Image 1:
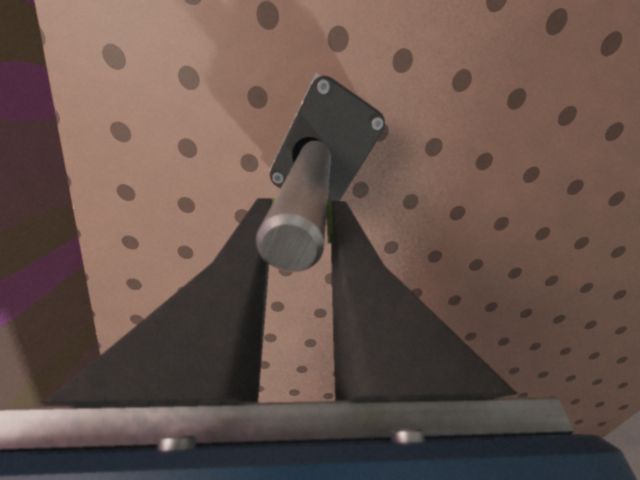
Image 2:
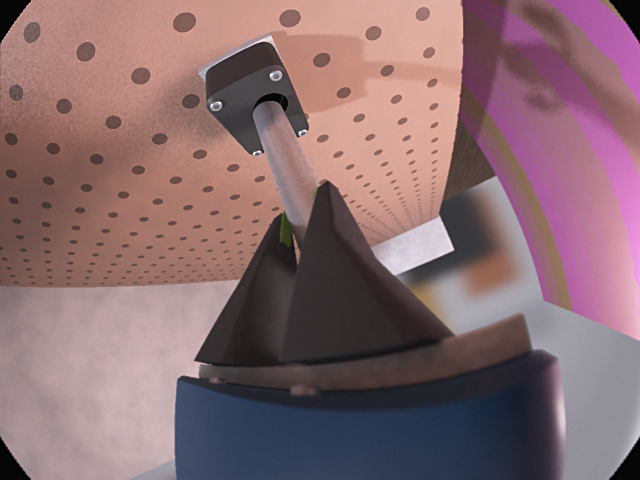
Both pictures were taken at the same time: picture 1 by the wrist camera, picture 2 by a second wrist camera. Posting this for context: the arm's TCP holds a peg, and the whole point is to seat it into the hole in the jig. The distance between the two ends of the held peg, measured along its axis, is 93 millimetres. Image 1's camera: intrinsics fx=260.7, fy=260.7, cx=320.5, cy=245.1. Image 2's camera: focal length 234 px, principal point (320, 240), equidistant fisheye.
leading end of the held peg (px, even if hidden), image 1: (315, 156)
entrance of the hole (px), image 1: (309, 155)
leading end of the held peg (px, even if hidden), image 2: (267, 111)
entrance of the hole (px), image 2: (271, 106)
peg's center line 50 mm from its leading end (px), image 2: (294, 178)
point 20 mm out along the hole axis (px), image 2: (279, 131)
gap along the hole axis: 0.9 mm
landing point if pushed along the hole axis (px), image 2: (266, 110)
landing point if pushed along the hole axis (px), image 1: (315, 156)
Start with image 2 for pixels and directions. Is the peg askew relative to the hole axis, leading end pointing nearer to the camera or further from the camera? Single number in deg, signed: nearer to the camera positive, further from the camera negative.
-6.7
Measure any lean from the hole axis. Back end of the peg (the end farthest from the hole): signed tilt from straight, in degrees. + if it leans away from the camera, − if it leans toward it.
-6.7°
